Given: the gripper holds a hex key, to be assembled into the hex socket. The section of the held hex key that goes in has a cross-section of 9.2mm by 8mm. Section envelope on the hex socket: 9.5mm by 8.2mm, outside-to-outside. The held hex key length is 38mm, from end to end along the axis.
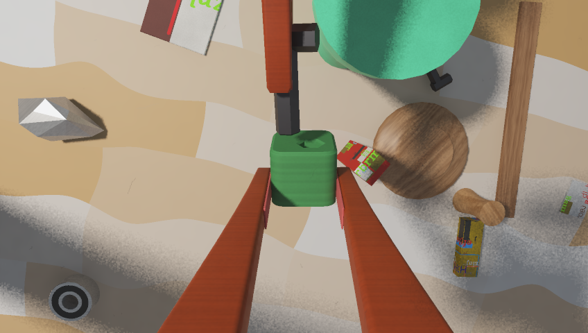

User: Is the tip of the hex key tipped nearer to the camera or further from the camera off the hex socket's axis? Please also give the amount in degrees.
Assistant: Nearer, 2°
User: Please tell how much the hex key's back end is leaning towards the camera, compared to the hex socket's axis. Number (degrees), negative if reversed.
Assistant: -2
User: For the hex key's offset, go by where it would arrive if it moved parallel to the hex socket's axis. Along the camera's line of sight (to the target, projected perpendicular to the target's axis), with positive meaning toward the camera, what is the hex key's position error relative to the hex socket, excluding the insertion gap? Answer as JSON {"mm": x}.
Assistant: {"mm": 4}
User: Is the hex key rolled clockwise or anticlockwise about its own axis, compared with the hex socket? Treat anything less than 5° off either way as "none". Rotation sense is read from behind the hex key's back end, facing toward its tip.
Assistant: Clockwise
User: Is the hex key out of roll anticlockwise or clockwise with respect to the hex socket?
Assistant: Clockwise
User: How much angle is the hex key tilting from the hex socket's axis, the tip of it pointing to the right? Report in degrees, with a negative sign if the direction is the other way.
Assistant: 1
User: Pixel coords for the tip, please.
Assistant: (288, 132)
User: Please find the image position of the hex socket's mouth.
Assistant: (310, 143)
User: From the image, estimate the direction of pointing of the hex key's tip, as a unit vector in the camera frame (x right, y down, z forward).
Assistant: [0.04, 0.93, 0.37]
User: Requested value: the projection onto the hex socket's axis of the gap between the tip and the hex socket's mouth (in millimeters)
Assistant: 6 mm
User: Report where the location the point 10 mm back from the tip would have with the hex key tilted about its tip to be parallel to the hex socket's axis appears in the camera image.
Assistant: (287, 106)
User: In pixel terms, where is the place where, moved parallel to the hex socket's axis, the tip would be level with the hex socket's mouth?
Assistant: (288, 147)
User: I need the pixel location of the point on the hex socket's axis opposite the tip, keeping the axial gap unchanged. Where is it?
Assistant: (310, 128)
